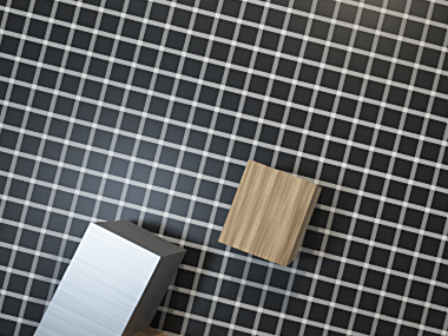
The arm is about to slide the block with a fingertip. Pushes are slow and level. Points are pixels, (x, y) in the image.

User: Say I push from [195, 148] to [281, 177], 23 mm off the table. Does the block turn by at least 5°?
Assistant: Yes
